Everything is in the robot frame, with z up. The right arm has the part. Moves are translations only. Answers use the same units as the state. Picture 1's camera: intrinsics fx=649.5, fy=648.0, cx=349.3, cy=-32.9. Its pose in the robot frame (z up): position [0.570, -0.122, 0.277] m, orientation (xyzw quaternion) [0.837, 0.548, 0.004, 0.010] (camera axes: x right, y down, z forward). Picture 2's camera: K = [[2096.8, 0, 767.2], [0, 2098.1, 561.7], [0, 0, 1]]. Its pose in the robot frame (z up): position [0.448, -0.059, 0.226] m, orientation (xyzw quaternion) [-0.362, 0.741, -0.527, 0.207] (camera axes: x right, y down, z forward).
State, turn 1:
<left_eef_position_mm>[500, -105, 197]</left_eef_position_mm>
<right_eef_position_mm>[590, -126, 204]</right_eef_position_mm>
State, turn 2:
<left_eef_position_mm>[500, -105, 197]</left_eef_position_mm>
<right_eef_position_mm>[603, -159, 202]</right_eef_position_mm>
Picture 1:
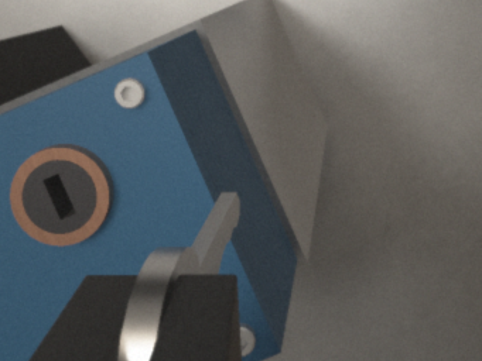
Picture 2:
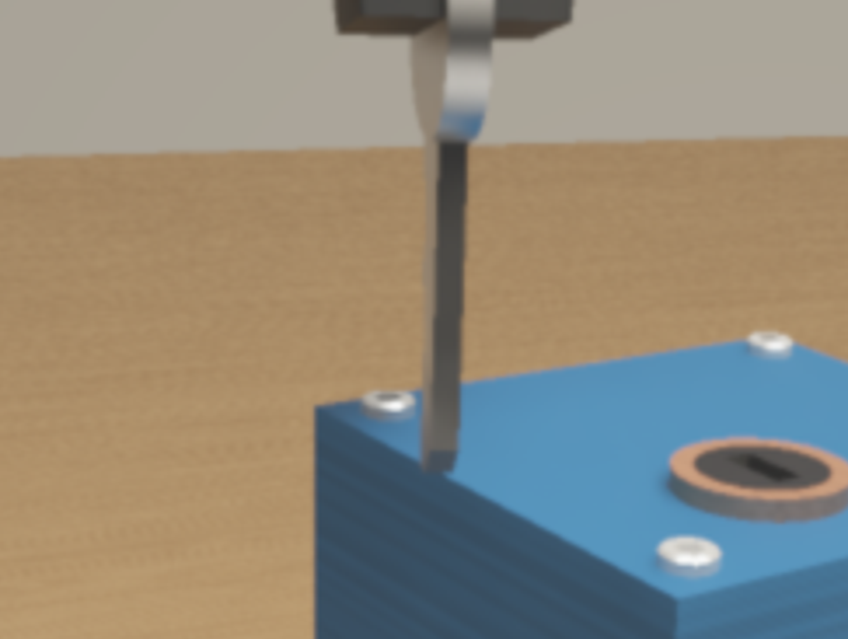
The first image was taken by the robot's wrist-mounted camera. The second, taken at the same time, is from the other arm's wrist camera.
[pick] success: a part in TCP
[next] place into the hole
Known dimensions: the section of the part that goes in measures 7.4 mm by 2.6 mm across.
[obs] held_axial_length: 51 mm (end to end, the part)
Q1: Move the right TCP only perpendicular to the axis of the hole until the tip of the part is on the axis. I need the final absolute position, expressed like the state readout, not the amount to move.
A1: [589, -187, 202]

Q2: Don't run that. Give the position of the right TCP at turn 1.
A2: [590, -126, 204]

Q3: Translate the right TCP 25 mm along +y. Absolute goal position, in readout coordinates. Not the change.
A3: [603, -134, 202]
